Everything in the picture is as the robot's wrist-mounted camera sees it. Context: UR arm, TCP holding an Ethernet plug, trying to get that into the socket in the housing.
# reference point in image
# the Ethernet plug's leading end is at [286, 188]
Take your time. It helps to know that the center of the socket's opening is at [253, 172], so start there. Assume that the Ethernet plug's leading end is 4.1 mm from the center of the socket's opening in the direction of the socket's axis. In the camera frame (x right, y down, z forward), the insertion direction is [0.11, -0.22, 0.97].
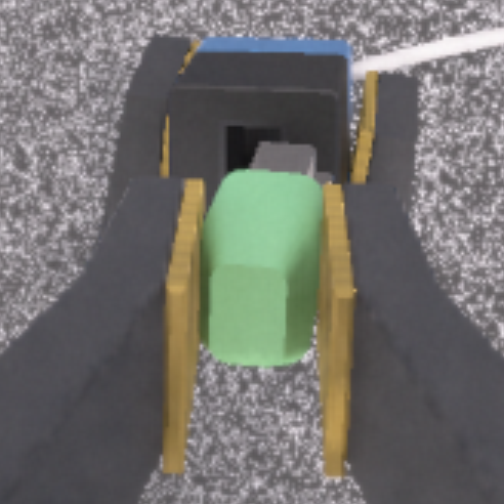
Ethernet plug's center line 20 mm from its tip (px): [264, 260]
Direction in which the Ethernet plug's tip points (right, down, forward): [0.11, -0.22, 0.97]
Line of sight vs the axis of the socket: 23°
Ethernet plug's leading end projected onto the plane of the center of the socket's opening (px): [290, 176]
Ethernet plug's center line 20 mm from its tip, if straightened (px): [264, 260]
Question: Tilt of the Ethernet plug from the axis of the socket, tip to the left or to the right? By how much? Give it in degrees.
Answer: 0°
